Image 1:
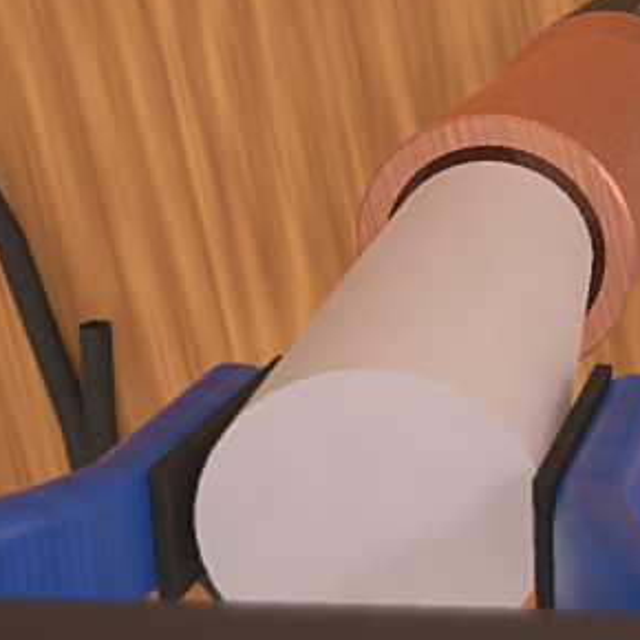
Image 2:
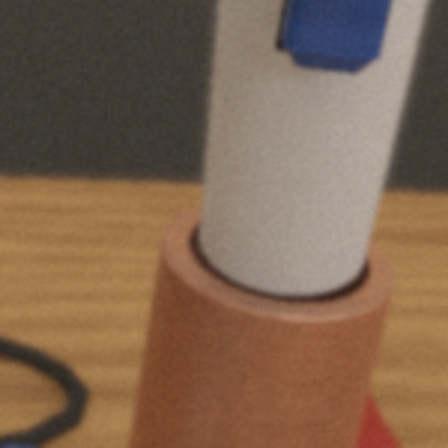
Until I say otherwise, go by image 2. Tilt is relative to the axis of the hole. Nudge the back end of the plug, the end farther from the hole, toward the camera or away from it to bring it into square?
Away from it

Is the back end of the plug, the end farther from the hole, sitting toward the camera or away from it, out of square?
Toward the camera

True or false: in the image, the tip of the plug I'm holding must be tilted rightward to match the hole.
False

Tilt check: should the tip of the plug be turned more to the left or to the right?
left
